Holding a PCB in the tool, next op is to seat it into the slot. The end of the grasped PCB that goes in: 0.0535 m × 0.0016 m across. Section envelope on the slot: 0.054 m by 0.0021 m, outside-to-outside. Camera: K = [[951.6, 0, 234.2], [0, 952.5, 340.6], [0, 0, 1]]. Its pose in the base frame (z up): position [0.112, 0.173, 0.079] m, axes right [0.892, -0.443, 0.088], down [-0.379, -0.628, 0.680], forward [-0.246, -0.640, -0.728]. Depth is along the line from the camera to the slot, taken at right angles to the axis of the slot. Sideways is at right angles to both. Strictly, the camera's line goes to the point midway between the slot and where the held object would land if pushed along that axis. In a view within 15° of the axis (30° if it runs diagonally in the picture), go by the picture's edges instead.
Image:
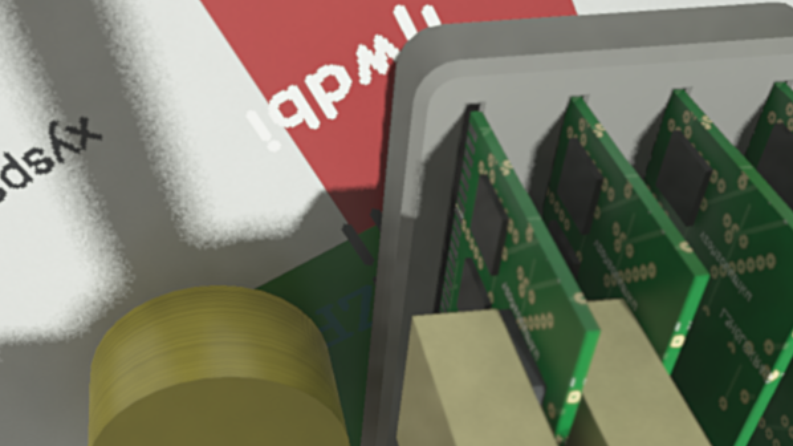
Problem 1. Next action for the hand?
It's lined up and straight, so push it straight in.

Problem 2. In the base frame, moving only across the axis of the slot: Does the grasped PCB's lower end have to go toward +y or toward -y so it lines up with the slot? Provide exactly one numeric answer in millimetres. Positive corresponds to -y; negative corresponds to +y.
0

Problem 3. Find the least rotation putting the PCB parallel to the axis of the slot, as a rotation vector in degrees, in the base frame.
[0, 0, 0]

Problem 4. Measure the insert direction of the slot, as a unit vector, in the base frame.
[0.00, 0.00, -1.00]
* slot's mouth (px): x=449, y=259
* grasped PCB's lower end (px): x=451, y=264
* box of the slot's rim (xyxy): [425, 106, 481, 379]
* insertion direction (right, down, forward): [-0.09, -0.68, 0.73]
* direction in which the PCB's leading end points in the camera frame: [-0.09, -0.68, 0.73]
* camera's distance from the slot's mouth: 15.4 cm
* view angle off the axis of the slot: 42°
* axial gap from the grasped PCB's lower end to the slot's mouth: 1 mm
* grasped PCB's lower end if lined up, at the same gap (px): x=452, y=265
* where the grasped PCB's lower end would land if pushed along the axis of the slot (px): x=449, y=259
